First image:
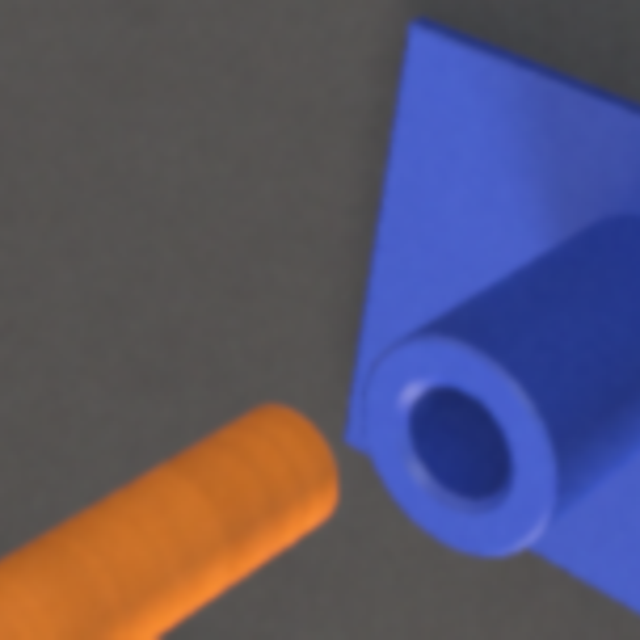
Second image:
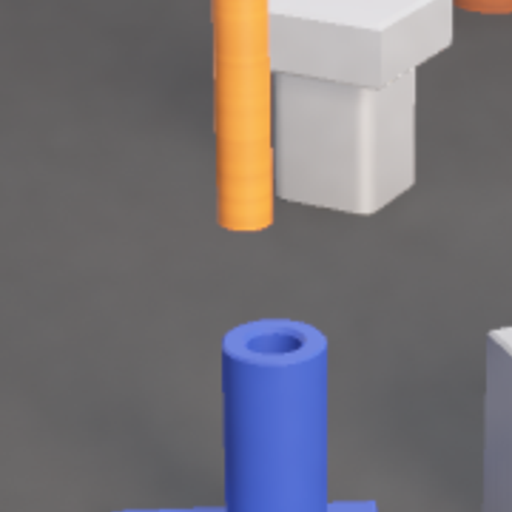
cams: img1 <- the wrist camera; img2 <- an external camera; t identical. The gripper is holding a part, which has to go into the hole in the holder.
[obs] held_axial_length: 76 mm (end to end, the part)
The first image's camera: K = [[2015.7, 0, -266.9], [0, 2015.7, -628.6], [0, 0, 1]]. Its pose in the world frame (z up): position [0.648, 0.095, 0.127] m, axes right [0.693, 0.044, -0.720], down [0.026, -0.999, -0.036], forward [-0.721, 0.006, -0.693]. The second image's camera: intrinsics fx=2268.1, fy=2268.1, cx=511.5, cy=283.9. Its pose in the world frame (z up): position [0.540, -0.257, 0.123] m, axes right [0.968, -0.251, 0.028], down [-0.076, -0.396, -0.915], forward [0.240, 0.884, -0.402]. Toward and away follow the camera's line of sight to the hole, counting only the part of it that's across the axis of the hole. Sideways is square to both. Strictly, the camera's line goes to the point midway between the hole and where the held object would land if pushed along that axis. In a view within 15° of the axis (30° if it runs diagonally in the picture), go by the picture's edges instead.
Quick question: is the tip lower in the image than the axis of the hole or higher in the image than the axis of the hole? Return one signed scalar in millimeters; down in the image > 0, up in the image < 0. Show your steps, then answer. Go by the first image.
Tip at (287, 464), hole at (453, 445)
Gap along the axis ≈ 16.8 mm
Pushed straight in, it lands at (411, 384)
Its miss has a component of 73.7 px up in the image
Scale that way ≈ 16.68 px/mm
Offset = 73.7 / 16.68 = 4.4 mm
Final answer: -4.4
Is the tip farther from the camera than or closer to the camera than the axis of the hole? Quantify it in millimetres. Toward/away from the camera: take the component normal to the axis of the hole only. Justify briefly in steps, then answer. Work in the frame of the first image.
The first image: tip at (287, 464), hole at (453, 445)
The second image: tip at (244, 220), hole at (274, 340)
Let g be the gap along the axis, d the offset away from the first image's camera, and s the offset downward in the first image
s ≈ -4.4 mm
In the first image it looks 9.6 mm out along the axis: 0.58 g + 0.82 d + 0.02 s = 9.6
In the second image it looks 16.2 mm out along the axis: 0.91 g - 0.35 d - 0.24 s = 16.2
Solving: g = 16.7 mm, d = 0.0 mm
Final answer: 0.0 mm
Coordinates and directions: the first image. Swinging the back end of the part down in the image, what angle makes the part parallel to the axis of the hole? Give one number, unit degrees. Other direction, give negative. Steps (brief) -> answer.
Tip at (287, 464)
20 mm back along its center line: (106, 580)
If it were straight, that would be at (106, 580)
The difference has a component of 0.0 px up in the image
At about 19.99 px/mm, that's 0.0 / 19.99 = 0.0 mm
Its back end leans asin(0.0 / 20) = 0° that way
Final answer: 0
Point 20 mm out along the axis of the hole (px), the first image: (303, 551)
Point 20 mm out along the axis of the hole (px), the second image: (271, 204)
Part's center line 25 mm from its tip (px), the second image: (241, 42)
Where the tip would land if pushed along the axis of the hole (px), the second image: (247, 333)
